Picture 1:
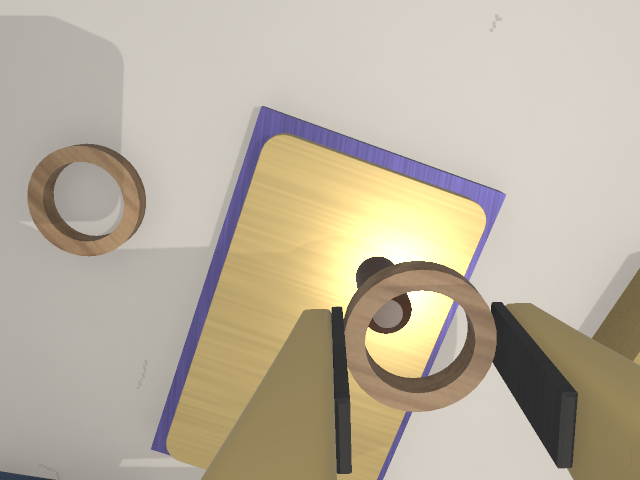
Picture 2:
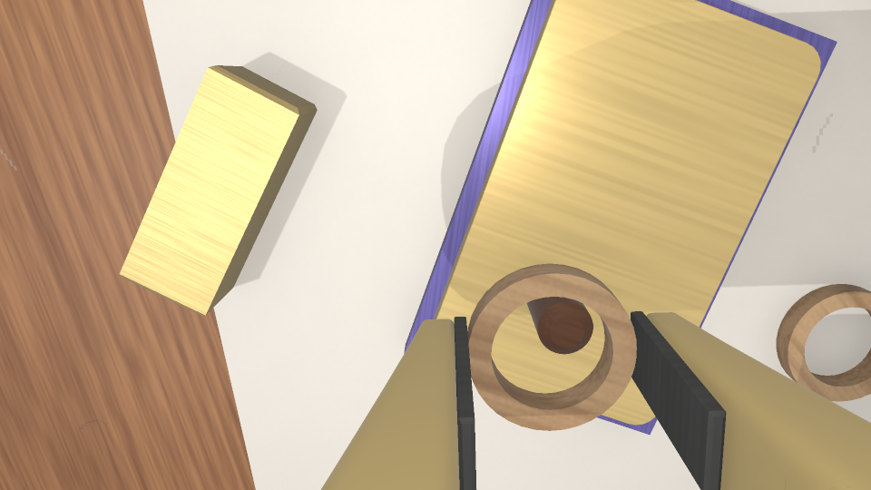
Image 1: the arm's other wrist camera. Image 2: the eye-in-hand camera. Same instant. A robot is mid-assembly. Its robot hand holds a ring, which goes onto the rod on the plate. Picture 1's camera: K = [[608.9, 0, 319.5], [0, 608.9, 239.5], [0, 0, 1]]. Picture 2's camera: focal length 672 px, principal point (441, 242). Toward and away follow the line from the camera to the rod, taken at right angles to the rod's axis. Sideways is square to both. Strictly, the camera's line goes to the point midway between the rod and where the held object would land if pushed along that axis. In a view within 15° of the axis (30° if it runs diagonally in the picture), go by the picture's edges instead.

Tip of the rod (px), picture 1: (387, 313)
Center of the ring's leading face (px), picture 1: (415, 330)
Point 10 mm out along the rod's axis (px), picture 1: (393, 334)
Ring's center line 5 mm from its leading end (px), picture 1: (419, 341)
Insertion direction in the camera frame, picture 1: [0.01, -0.24, 0.97]
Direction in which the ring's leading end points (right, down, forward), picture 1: [0.01, -0.24, 0.97]
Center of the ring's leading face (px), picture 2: (546, 340)
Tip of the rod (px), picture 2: (567, 332)
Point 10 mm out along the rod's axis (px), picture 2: (578, 355)
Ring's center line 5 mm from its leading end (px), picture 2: (551, 352)
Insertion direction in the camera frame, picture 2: [0.01, -0.24, 0.97]
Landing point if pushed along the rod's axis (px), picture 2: (541, 327)
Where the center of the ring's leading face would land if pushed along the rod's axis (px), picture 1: (410, 318)

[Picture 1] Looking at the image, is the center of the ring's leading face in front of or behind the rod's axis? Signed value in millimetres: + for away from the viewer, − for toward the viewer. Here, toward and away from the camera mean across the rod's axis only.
+2

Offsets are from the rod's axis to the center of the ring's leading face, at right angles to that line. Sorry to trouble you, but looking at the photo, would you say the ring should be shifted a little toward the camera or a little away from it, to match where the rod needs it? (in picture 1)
toward

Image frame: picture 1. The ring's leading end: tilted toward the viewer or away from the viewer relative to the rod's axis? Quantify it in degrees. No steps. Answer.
Toward, 0.1 deg

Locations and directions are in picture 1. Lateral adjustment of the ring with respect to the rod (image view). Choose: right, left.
Left

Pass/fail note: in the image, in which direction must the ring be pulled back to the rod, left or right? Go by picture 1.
Left

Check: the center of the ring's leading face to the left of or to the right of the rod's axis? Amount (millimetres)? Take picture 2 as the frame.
Left, 4 mm

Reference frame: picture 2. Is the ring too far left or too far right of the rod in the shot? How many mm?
Left, 4 mm
